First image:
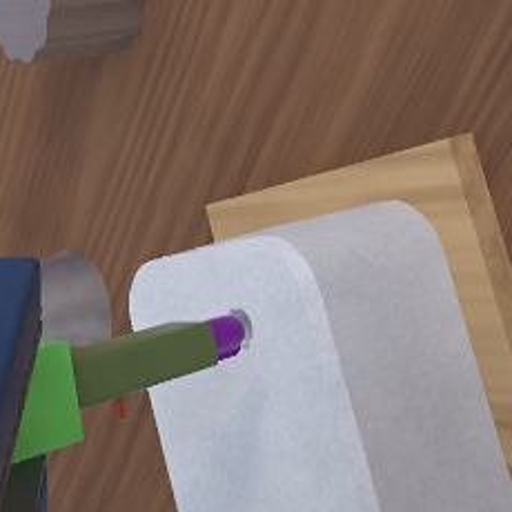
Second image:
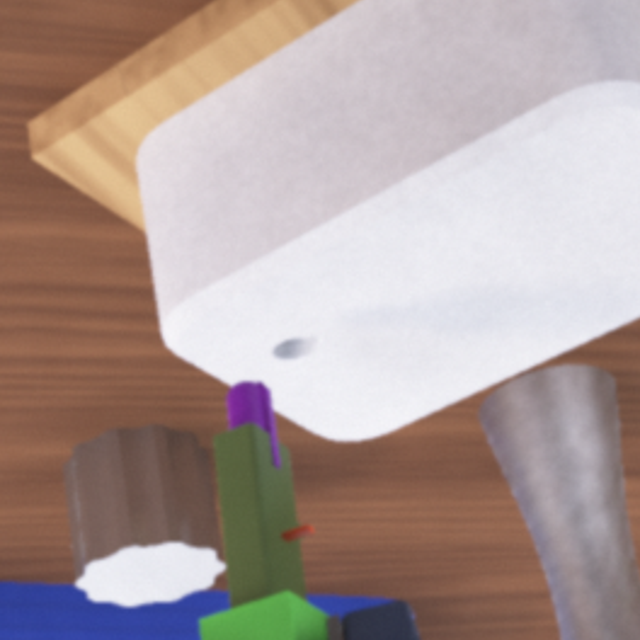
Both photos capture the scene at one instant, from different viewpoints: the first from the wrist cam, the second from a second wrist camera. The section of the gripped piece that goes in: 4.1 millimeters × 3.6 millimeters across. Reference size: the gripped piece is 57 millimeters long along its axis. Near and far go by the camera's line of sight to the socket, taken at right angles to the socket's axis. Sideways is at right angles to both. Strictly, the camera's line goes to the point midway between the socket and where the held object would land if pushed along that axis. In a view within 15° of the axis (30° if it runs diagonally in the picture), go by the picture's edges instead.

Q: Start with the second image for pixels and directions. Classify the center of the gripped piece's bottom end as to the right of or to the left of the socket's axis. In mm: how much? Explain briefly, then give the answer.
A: Tip at (245,388), socket at (293,350)
Gap along the axis ≈ 7.2 mm
Pushed straight in, it lands at (233,320)
Its miss has a component of 54.2 px to the left
Scale that way ≈ 10.68 px/mm
Offset = 54.2 / 10.68 = 5.1 mm
=> Left, 5.1 mm

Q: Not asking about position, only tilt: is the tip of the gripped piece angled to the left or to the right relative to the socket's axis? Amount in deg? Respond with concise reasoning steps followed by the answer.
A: Tip at (245,388)
20 mm back along its center line: (268,592)
If it were straight, that would be at (280,592)
The difference has a component of 12.3 px to the left
At about 11.87 px/mm, that's 12.3 / 11.87 = 1.0 mm
Its back end leans asin(1.0 / 20) = 3° that way, so its tip points to the right
=> Right, 3°

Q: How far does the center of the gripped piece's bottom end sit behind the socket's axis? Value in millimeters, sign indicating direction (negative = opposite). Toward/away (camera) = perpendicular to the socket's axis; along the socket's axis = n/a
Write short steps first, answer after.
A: The second image: tip at (245,388), socket at (293,350)
The first image: tip at (235,330), socket at (240,326)
Let g be the gap along the axis, d the offset away from the second image's camera, and s the offset to the right in the second image
s ≈ -5.1 mm
In the second image it looks 2.5 mm out along the axis: 0.86 g + 0.51 d + 0.01 s = 2.5
In the first image it looks 0.2 mm across the axis (down is positive): -0.6 d + 0.8 s = 0.2
Solving: g = 7.2 mm, d = -7.1 mm
=> -7.1

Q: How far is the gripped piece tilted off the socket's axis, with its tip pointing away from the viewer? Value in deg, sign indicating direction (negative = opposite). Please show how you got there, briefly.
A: If it were straight, the gripped piece would be seen about 60° from end-on
It's seen about 59° from end-on
Its back end leans 60 - 59 = 1° toward the viewer, so its tip points away from the viewer
=> 1
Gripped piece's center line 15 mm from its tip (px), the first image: (117,366)
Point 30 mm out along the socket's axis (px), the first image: (3,408)
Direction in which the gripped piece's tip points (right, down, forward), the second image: [-0.11, -0.90, 0.42]
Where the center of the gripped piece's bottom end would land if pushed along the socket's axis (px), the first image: (287,312)
